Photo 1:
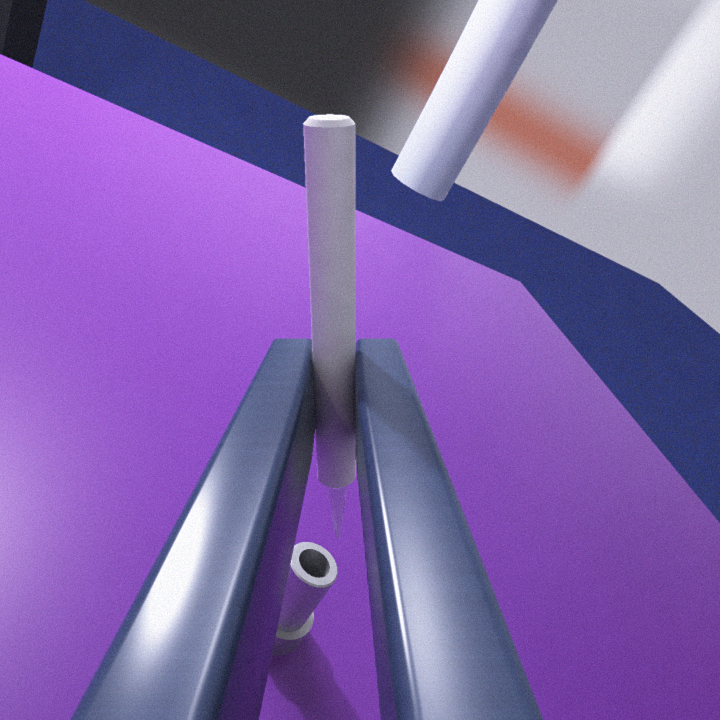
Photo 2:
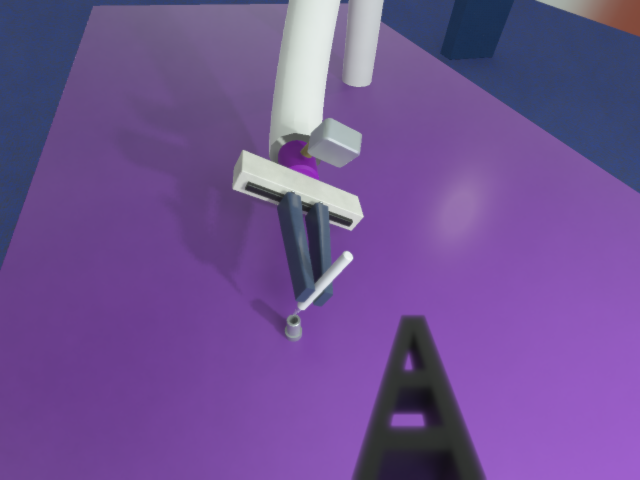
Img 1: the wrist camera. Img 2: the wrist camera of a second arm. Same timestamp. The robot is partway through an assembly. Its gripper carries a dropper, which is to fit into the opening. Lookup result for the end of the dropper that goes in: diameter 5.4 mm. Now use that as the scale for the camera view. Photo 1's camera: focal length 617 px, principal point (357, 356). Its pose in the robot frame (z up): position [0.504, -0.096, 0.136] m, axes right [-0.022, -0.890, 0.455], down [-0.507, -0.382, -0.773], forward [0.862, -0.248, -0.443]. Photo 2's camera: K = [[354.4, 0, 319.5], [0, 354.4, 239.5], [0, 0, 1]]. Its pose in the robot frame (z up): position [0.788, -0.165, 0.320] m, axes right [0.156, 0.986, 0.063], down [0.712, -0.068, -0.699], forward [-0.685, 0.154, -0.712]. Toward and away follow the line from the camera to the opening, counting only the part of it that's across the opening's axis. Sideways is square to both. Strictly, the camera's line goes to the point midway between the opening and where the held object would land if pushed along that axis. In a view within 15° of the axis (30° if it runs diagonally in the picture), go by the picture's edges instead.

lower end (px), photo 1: (337, 536)
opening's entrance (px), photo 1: (314, 563)
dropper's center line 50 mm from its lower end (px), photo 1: (334, 352)
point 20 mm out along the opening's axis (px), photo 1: (351, 508)
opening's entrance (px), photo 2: (293, 319)
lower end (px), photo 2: (291, 316)
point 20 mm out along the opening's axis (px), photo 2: (293, 308)
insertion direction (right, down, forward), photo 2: [-0.06, 0.70, 0.71]
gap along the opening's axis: 9.1 mm
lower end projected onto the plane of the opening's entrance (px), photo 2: (291, 321)
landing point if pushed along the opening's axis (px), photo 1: (321, 560)
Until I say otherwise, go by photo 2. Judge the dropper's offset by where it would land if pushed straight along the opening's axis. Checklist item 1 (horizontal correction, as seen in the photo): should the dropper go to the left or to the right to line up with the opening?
Right
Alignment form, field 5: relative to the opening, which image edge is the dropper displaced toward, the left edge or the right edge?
Left edge
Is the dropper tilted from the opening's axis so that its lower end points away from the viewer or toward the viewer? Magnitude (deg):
toward, 1°
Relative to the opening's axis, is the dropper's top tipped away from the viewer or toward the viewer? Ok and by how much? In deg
away, 1°
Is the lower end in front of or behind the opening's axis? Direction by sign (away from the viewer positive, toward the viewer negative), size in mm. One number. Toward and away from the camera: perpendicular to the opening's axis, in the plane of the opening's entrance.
-1.6
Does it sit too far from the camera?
No.
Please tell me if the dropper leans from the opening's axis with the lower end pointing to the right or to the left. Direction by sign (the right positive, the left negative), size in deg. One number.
-27
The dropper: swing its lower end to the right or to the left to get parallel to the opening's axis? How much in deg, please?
right, 27°
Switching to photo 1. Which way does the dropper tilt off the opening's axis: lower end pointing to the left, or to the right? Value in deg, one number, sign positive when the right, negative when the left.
25
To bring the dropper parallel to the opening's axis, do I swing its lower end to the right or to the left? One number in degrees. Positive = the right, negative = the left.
-25
